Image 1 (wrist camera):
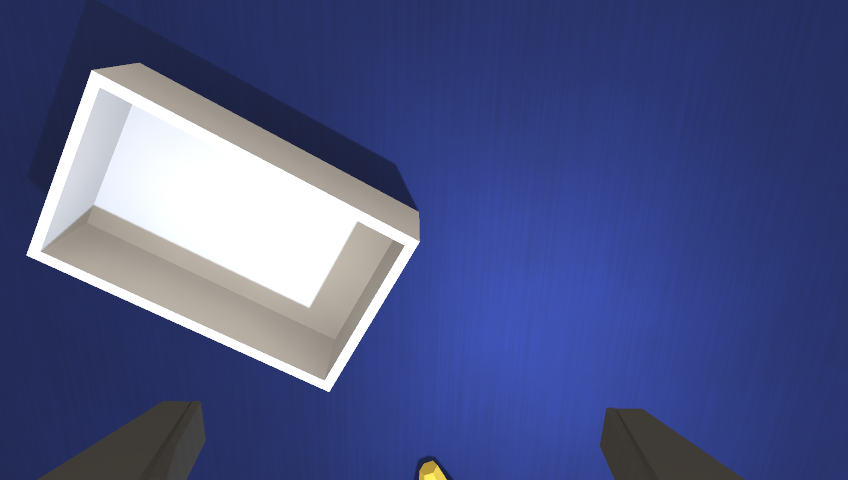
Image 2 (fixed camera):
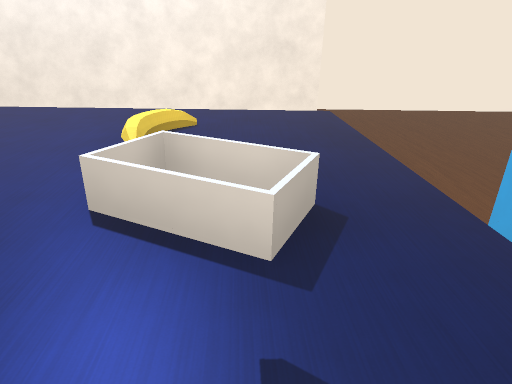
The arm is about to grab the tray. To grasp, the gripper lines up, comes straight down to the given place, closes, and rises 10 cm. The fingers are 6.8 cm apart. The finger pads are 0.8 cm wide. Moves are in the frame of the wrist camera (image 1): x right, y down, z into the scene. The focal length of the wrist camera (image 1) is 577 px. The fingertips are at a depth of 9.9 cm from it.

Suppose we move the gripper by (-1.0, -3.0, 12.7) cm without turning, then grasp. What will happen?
It's held firmly, and lifts cleanly.

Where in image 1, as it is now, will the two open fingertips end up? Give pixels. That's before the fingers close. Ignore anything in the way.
(303, 241) and (477, 245)
